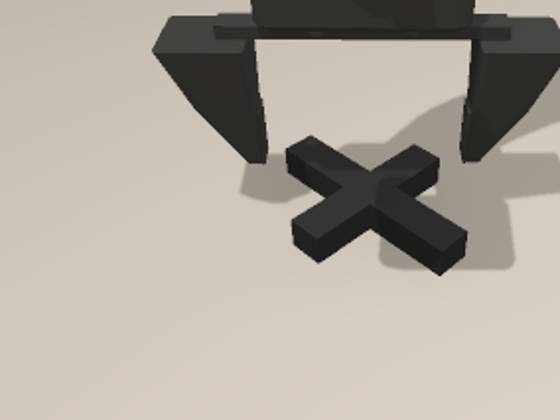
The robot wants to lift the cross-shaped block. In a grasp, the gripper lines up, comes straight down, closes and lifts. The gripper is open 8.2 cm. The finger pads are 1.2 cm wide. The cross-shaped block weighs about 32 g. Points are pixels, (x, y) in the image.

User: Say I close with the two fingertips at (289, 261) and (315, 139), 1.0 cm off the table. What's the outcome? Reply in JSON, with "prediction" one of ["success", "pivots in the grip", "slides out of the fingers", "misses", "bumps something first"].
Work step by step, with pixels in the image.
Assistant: Way in: clear.
The fingers overlap it by 0.4 cm from their tips.
Width at the pads: 6.2 cm
Once gripped, the pads press on it head-on.
Weight: about 32 g
Center of mass: (369, 199), 3.0 cm horizontally from the middle of where it's gripped
The pads can hold that.
Answer: {"prediction": "success"}
